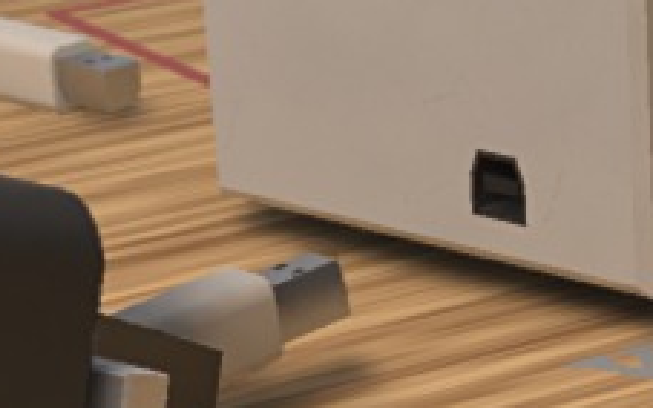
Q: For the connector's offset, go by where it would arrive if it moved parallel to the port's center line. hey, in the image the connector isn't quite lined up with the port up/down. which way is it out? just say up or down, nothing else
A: down
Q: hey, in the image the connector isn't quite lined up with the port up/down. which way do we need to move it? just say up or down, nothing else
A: up
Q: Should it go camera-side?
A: No.
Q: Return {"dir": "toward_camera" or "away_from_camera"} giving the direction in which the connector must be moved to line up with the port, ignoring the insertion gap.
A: {"dir": "away_from_camera"}
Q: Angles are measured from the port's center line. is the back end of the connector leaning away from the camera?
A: yes
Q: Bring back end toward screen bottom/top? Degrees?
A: Toward screen top, 2.0°
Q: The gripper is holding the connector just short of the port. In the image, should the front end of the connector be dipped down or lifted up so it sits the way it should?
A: down
